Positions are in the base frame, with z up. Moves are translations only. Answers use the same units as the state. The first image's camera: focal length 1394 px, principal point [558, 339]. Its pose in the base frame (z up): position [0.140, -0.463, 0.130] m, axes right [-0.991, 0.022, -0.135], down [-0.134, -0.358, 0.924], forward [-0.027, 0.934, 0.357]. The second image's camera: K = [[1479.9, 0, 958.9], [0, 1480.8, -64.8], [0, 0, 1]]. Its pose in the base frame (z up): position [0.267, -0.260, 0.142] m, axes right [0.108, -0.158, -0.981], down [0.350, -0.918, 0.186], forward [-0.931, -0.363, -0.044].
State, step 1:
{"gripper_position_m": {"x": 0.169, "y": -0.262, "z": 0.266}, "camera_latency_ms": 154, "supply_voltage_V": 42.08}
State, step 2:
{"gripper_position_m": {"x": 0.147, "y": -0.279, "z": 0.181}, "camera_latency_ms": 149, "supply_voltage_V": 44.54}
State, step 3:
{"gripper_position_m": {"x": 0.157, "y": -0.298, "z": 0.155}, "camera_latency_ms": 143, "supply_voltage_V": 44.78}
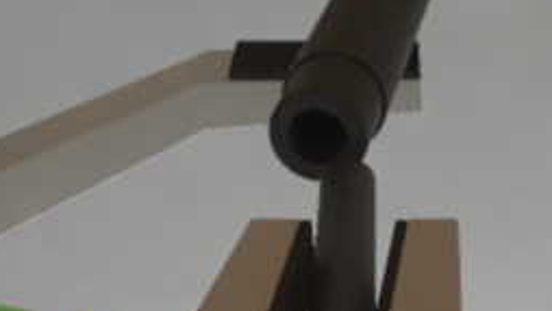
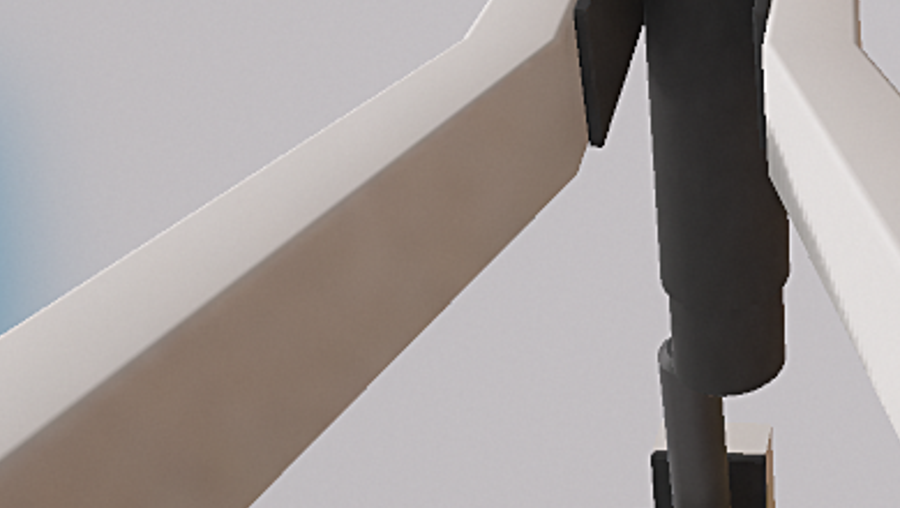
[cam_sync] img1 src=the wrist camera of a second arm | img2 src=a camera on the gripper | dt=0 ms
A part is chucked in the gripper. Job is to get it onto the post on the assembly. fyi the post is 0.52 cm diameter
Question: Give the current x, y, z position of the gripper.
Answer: {"x": 0.157, "y": -0.298, "z": 0.155}

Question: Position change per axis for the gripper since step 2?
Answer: {"x": 0.010, "y": -0.019, "z": -0.026}

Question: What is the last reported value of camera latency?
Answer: 143 ms

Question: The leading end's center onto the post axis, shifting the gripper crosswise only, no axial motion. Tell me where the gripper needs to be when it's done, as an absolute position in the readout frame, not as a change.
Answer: {"x": 0.154, "y": -0.297, "z": 0.159}
